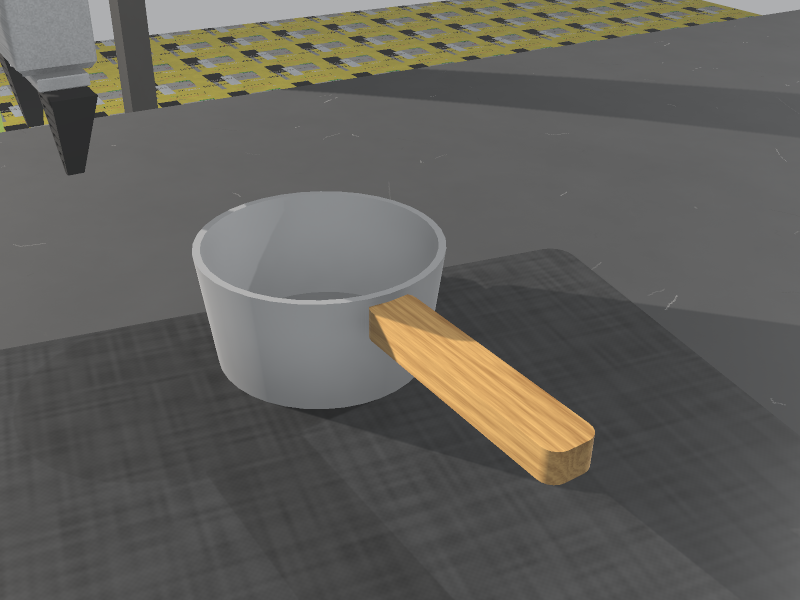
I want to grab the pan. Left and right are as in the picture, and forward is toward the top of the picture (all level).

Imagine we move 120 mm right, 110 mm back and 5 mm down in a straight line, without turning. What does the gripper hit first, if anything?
Nothing
